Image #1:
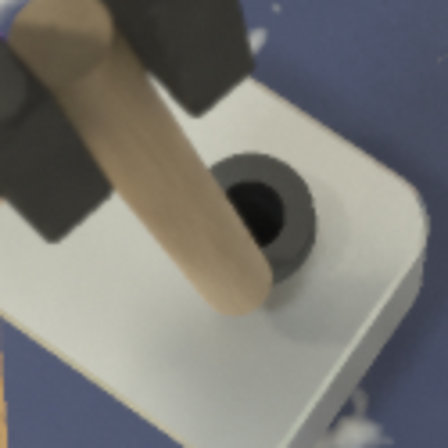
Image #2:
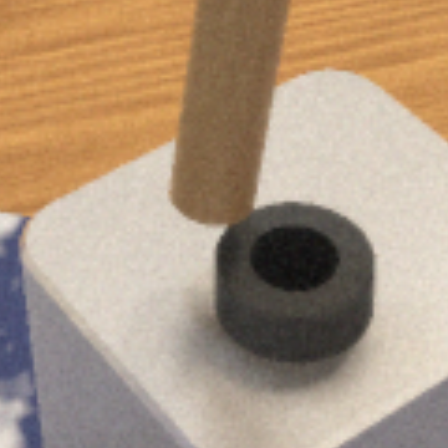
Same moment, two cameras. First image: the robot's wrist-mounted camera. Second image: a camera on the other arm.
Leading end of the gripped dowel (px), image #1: (236, 281)
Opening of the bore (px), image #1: (249, 215)
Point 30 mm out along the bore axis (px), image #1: (230, 162)
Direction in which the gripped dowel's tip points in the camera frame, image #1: [0.14, 0.34, 0.93]
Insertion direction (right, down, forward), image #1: [0.02, 0.24, 0.97]
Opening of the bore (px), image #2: (294, 257)
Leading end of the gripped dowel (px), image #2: (211, 196)
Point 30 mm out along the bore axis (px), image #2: (295, 51)
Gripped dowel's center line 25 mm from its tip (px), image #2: (241, 13)
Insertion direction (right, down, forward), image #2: [0.05, 0.82, 0.57]
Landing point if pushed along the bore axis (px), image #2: (212, 228)
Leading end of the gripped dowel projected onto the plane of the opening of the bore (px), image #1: (239, 287)
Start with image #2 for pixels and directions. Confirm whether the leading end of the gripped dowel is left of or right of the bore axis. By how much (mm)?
Left, 9.1 mm
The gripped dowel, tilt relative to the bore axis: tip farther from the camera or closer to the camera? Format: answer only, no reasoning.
Closer
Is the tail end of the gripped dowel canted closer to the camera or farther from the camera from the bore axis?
Farther
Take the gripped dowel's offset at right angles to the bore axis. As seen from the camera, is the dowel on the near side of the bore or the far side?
far
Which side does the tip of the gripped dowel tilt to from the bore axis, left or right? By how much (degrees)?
Left, 8.3°
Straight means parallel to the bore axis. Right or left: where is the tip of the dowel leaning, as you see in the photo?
left
